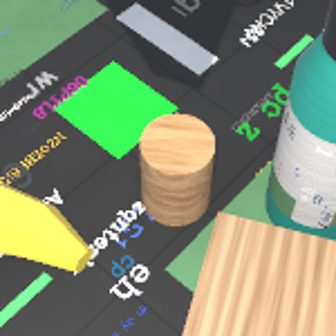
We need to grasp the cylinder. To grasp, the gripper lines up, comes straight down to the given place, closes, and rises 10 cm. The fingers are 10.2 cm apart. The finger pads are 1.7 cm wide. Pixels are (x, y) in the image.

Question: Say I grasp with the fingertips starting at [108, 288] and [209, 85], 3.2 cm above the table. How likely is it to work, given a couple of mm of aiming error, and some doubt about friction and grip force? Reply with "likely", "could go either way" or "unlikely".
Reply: likely
